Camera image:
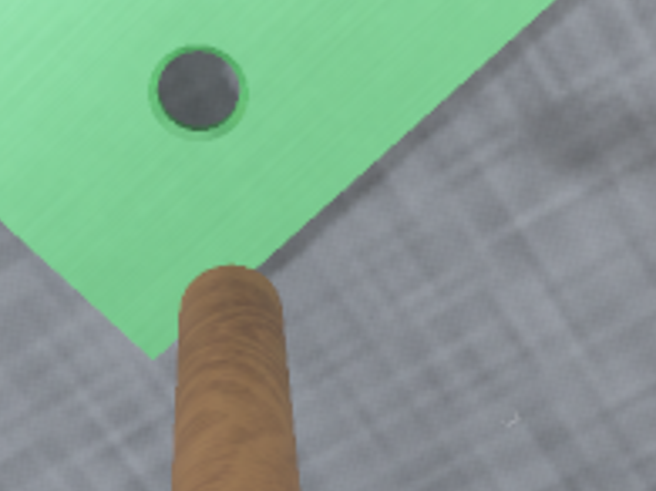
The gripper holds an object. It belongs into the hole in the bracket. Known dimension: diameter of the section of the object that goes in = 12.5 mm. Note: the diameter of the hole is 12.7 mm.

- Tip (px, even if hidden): [230, 311]
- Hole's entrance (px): [198, 93]
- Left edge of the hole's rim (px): [156, 89]
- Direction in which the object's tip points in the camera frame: [-0.01, -0.37, 0.93]
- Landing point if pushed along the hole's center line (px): [241, 146]
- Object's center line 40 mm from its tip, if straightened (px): [220, 470]
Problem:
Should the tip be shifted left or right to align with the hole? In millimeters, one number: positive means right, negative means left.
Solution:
-7.4
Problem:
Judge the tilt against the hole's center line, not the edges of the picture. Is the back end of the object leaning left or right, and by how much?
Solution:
Right, 1.9°
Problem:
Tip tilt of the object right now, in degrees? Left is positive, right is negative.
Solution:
+1.9°
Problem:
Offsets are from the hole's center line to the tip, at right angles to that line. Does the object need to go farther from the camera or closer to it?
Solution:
Closer to the camera, by 7.6 mm.
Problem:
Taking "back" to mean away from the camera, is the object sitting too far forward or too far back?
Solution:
too far back
